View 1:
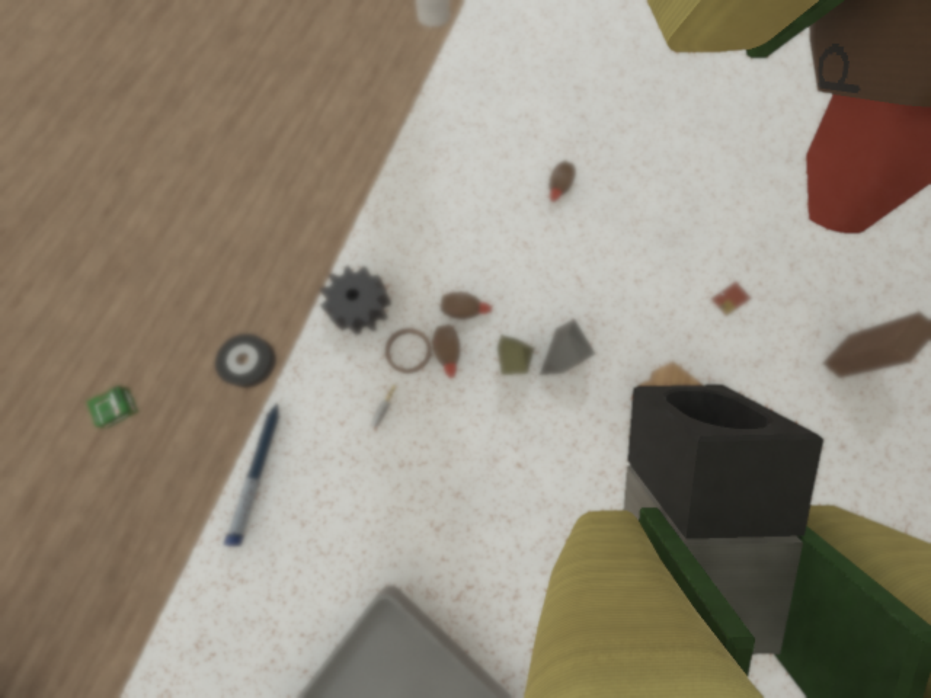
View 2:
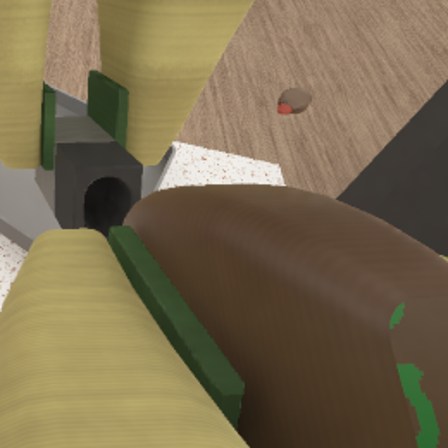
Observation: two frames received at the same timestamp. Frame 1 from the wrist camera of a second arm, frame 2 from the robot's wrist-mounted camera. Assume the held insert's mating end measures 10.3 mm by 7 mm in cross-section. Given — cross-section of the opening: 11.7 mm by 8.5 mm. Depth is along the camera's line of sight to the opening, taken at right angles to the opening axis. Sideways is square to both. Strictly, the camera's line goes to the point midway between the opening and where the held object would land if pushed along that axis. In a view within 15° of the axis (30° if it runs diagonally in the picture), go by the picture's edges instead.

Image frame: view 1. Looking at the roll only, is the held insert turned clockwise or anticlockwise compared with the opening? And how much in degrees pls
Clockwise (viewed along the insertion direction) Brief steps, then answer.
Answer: Across its tip, its midline runs from (817, 225) to (852, 223)
Matched to the opening, that would run from (817, 225) to (852, 223)
So it's rolled about 0°
=> 0°

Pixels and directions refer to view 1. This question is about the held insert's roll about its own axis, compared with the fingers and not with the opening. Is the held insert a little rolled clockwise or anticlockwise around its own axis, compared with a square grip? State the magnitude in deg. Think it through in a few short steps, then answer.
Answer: Across its tip, its midline runs from (817, 225) to (852, 223)
Square in the fingers, that would run from (817, 225) to (852, 223)
So it's rolled about 0°
=> 0°

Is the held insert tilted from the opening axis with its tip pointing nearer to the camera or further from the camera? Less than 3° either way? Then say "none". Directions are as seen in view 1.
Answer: Further

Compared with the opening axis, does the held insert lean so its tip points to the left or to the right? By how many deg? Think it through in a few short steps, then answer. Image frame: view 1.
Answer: Tip at (835, 224)
10 mm back along its center line: (901, 100)
If it were straight, that would be at (857, 106)
The difference has a component of 39.5 px to the right
At about 16.91 px/mm, that's 39.5 / 16.91 = 2.3 mm
Its tail end leans asin(2.3 / 10) = 13° that way, so its tip points to the left
=> Left, 13°
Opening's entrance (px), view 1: (713, 405)
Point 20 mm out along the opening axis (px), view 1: (737, 224)
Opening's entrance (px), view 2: (107, 207)
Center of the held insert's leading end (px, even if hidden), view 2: (118, 259)
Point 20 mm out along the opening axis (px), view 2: (167, 284)
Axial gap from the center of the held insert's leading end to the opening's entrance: 19.7 mm
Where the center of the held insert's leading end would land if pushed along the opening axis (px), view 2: (70, 189)
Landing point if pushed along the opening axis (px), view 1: (798, 417)
